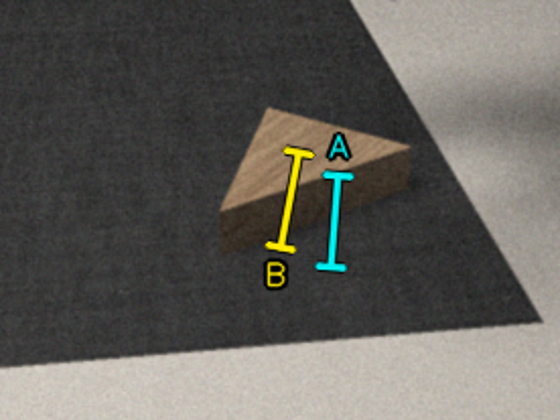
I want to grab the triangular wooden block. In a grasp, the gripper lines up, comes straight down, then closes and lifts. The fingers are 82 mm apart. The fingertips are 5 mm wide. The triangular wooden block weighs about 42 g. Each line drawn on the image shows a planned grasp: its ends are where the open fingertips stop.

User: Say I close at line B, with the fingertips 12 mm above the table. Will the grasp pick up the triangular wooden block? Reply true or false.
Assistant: false
